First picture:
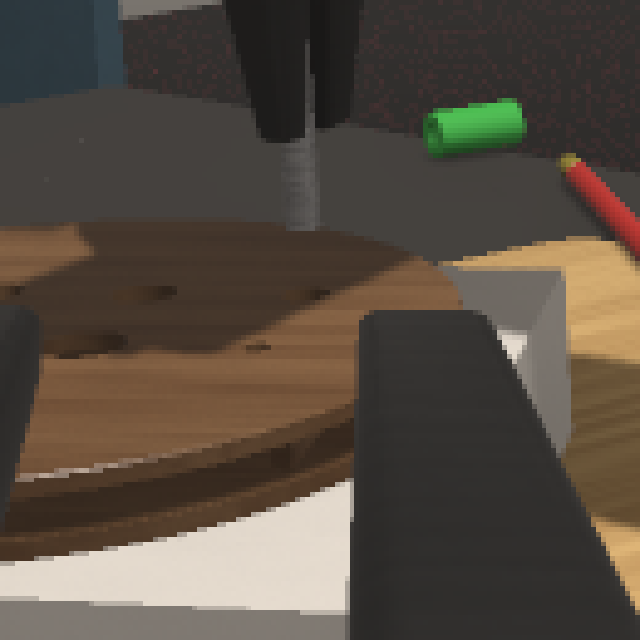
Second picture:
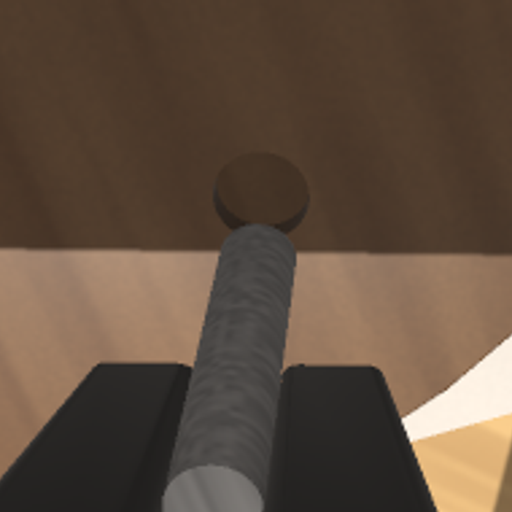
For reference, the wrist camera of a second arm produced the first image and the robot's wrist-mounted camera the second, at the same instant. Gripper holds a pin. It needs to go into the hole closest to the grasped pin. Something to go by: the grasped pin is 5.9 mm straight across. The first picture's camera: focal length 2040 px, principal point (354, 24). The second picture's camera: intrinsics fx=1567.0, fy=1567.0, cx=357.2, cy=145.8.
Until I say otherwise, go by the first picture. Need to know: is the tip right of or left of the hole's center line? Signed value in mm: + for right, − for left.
0

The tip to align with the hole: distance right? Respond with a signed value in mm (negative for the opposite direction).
0
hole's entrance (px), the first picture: (305, 294)
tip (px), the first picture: (303, 227)
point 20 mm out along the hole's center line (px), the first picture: (296, 175)
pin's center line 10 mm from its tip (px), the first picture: (299, 167)
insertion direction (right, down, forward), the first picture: [0.06, 0.99, 0.14]
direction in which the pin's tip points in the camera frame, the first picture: [0.06, 0.99, 0.15]
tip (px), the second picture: (257, 258)
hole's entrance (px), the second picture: (261, 196)
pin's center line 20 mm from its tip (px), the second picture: (232, 398)
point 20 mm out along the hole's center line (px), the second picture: (239, 313)
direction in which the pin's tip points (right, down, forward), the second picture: [0.02, -0.39, 0.92]
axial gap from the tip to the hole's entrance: 11 mm
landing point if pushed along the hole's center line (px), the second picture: (268, 198)
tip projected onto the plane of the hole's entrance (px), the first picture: (307, 293)

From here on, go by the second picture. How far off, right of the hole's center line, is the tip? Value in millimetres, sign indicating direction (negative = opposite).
1

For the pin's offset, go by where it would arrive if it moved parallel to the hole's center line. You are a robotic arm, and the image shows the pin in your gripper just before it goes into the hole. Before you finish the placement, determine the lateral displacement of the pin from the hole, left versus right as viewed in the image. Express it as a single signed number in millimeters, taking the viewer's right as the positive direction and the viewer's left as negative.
+1 mm
